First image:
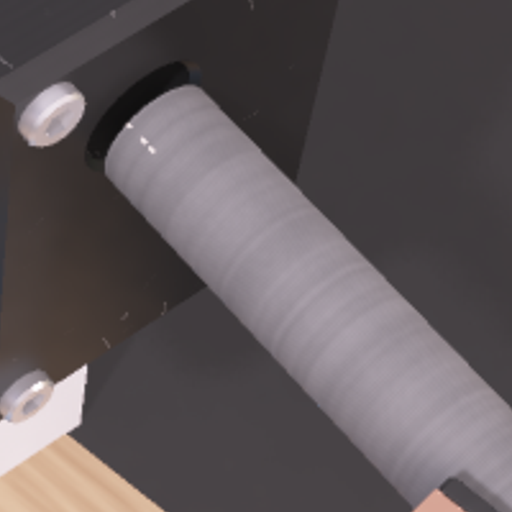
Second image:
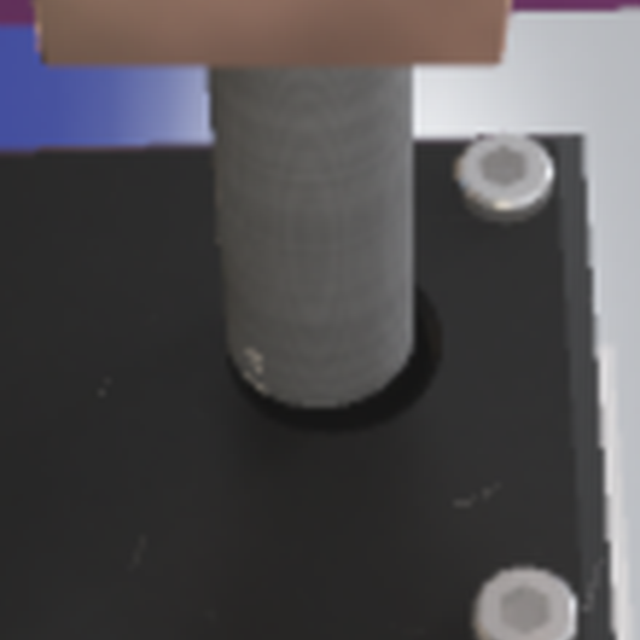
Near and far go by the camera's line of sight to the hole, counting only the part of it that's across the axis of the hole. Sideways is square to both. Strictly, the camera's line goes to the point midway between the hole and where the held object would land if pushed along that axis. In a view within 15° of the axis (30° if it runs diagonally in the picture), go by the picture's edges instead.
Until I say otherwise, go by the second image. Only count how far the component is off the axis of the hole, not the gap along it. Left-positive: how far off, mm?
1 mm
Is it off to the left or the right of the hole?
left
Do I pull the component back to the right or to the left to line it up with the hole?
right
